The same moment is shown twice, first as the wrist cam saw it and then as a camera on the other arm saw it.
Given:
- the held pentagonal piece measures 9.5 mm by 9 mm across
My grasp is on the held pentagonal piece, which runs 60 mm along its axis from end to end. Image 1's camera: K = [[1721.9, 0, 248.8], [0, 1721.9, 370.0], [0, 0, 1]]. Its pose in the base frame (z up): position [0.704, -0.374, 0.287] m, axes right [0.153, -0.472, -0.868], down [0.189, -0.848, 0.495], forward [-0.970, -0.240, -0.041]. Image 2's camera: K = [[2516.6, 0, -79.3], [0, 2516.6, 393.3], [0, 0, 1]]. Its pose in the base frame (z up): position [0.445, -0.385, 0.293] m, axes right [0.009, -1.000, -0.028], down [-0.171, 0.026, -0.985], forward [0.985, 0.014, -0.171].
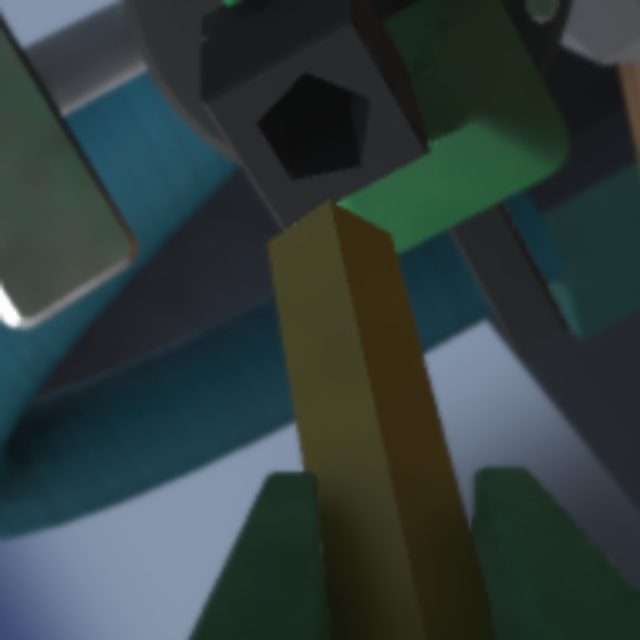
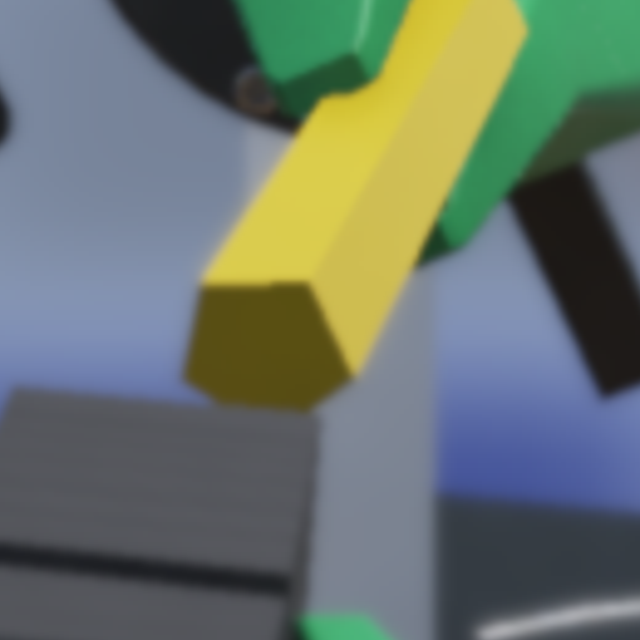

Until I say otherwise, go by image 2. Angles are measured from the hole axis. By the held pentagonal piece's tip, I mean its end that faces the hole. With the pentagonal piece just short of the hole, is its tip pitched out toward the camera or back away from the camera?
Back away from the camera
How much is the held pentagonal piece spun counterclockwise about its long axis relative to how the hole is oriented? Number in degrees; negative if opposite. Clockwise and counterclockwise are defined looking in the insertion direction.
-10
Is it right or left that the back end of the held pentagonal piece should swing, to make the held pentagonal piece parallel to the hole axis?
Left
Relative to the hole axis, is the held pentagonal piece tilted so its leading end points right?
No
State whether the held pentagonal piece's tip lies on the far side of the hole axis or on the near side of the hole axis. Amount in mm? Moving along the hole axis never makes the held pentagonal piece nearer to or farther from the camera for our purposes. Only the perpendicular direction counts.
2 mm to the near side
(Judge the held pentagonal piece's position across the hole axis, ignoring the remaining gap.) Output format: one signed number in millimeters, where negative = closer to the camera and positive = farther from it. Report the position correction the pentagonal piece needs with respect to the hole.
2
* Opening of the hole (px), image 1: [317, 128]
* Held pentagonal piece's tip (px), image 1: [329, 255]
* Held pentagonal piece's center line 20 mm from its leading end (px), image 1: [363, 416]
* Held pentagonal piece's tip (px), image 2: [263, 353]
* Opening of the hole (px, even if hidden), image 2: [160, 536]
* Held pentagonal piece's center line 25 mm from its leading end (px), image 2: [360, 185]
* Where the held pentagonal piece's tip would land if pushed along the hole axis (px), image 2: [221, 513]
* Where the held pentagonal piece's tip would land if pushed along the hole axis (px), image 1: [317, 162]
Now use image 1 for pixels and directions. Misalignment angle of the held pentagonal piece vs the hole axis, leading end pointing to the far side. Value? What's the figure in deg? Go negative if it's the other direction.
-7
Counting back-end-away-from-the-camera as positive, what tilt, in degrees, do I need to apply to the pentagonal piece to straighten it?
-7 degrees
